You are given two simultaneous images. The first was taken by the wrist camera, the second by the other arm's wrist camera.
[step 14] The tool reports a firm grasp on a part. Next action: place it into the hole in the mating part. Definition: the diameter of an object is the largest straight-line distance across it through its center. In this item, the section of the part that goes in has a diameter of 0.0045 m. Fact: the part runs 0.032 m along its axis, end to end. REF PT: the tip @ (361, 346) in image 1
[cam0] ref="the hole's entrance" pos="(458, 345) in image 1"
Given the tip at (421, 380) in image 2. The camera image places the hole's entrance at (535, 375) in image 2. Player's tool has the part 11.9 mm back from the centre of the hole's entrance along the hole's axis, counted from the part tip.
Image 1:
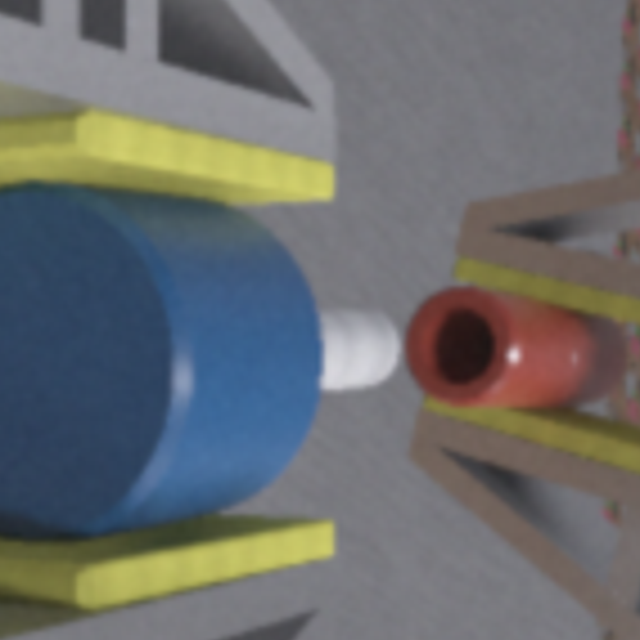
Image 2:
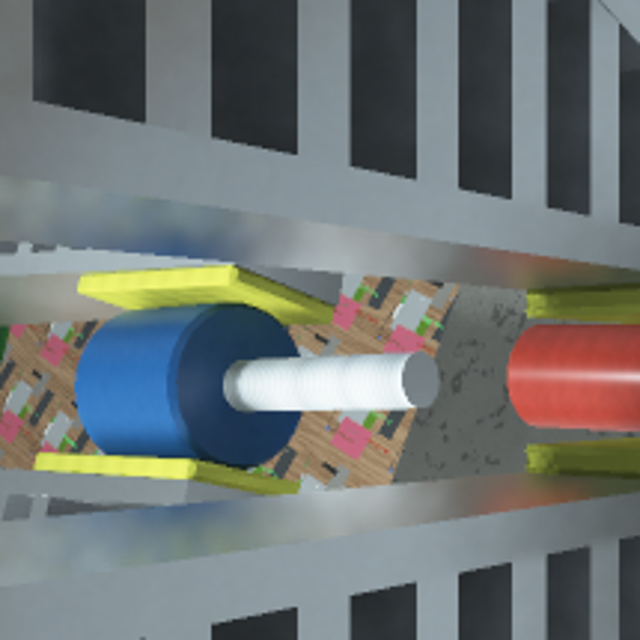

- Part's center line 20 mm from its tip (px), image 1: (181, 355)
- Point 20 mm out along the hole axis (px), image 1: (316, 334)
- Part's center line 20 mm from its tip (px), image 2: (242, 385)
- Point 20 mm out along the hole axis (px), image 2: (337, 370)
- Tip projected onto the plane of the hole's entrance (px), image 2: (543, 383)
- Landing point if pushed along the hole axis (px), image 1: (441, 351)
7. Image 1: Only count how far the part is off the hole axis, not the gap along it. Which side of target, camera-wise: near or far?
Far.
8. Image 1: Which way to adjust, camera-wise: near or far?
Near.
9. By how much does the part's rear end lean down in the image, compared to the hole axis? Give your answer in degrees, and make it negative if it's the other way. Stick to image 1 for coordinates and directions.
3
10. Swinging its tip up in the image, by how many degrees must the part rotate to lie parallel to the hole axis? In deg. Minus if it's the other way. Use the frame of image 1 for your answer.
-3
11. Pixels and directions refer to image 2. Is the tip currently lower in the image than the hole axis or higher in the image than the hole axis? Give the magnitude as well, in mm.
0.6 mm lower
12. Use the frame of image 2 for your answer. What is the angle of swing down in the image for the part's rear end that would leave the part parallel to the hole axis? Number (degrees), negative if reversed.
-3
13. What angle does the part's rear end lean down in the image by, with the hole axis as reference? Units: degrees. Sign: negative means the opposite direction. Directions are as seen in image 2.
3
